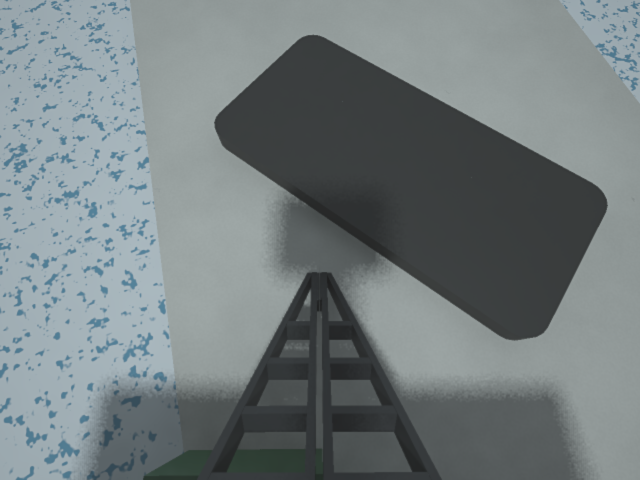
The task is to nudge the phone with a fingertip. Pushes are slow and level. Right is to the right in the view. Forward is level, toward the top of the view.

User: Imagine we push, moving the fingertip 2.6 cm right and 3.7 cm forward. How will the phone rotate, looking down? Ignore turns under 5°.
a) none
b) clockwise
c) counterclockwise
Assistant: a

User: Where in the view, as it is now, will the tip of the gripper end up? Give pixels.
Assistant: (386, 184)
